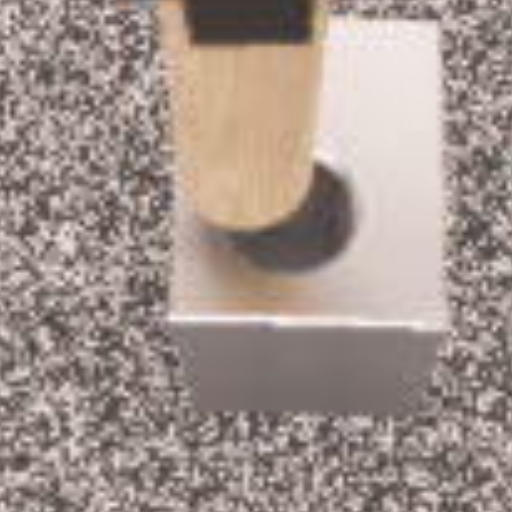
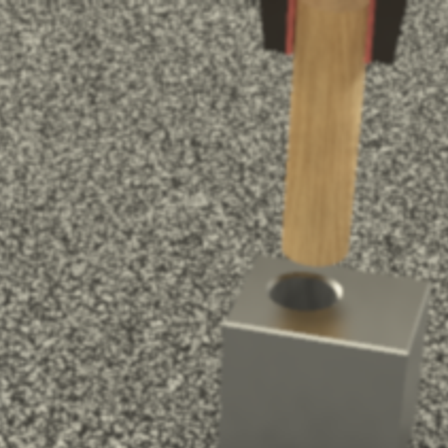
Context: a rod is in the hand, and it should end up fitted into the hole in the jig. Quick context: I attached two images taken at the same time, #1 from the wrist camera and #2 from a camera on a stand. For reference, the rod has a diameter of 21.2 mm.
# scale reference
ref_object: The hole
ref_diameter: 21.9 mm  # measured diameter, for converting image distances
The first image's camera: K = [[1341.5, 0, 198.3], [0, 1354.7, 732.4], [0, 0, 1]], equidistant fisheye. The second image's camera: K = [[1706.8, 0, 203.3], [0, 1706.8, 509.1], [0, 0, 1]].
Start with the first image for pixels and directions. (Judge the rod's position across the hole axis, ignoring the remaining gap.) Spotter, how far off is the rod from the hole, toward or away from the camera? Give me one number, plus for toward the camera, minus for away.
-1.9 mm
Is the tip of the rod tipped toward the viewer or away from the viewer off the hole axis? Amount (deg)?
1 degree toward
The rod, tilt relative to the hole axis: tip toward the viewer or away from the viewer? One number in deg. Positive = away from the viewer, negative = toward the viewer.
-1
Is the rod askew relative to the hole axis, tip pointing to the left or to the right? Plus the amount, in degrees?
2 degrees left
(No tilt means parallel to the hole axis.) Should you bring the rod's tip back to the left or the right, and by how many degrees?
The right, 2°
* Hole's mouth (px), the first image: (288, 207)
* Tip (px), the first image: (244, 167)
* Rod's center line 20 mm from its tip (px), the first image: (244, 107)
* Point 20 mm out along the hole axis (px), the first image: (287, 154)
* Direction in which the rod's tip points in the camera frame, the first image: [0.03, 0.04, 1.00]
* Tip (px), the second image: (315, 248)
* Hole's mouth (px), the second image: (303, 291)
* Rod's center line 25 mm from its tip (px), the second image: (320, 178)
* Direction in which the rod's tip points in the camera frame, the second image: [-0.02, 0.76, 0.65]
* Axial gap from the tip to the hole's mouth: 12.1 mm
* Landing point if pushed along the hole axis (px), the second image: (312, 281)
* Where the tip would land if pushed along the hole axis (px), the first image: (247, 199)
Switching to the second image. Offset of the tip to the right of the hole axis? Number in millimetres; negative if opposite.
2.6
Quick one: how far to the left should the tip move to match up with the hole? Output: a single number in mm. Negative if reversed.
2.6
